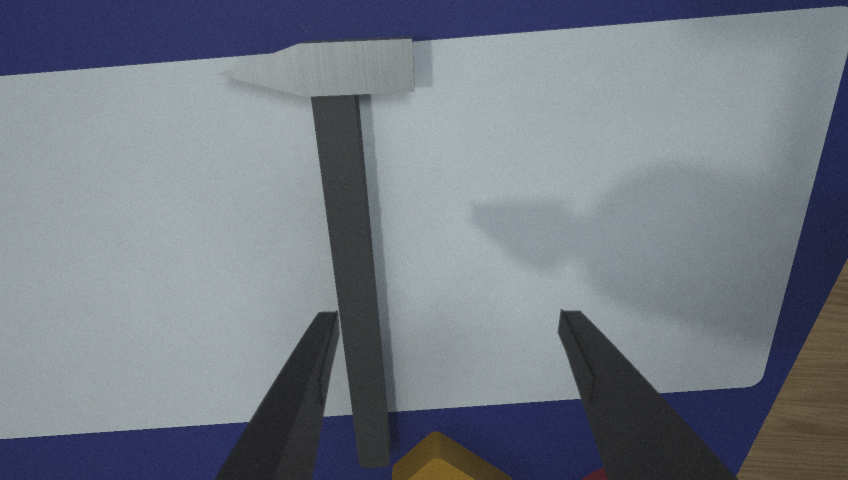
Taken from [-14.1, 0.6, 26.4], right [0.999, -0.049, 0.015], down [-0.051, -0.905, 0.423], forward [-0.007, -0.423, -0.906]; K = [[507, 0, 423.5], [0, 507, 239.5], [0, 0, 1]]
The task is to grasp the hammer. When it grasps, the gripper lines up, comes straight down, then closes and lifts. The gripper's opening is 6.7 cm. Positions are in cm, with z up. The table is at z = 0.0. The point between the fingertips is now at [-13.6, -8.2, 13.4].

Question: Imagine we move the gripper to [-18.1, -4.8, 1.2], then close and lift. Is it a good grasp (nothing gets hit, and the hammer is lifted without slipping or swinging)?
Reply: Yes.

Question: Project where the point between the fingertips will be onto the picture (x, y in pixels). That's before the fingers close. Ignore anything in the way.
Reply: [342, 127]

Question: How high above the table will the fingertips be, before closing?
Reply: 1.2 cm

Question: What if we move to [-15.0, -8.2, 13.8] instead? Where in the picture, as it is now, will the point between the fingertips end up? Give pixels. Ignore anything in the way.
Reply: [402, 329]

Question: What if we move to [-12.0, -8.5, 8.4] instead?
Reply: [483, 254]

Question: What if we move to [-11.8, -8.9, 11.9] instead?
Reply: [499, 310]

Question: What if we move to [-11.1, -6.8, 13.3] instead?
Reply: [533, 274]

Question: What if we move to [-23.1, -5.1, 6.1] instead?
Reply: [206, 168]

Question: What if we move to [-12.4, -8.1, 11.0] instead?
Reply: [479, 278]

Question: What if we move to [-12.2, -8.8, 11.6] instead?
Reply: [486, 304]

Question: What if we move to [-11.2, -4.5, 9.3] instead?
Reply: [506, 160]
